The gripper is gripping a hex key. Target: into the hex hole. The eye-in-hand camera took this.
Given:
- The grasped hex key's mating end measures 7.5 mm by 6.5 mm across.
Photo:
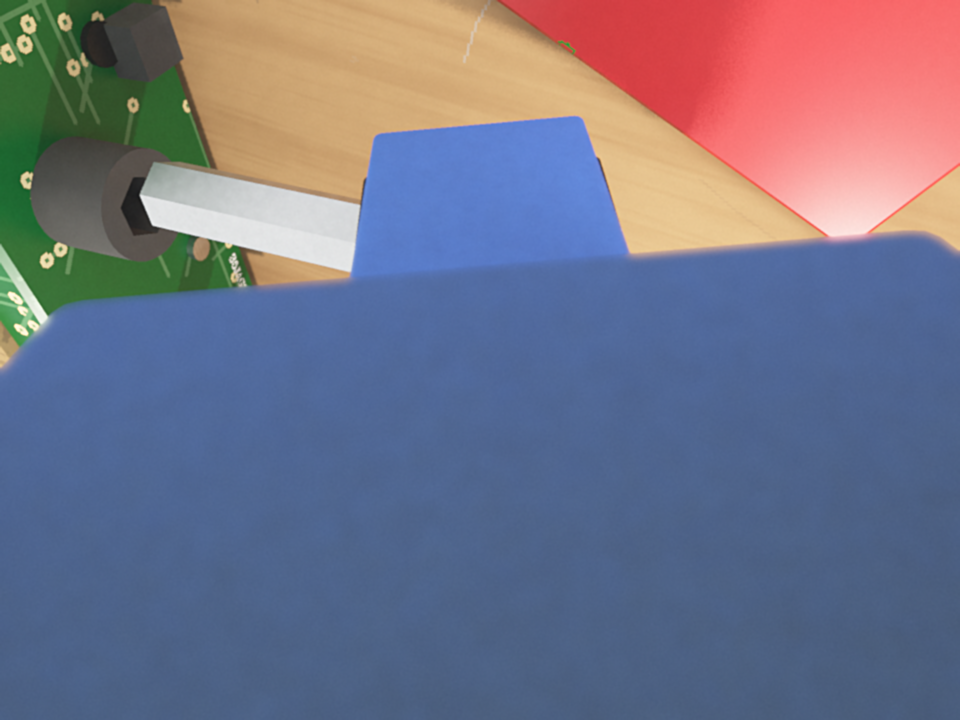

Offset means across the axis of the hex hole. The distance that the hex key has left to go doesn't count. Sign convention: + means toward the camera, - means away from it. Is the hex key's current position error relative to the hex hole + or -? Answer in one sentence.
The error is +.
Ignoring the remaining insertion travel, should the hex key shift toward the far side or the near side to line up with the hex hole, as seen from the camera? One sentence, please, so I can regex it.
It should shift toward the far side.
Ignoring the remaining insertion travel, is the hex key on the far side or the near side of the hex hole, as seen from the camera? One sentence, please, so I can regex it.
It is on the near side.
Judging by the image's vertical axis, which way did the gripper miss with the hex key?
Up
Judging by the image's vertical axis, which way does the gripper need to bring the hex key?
Down
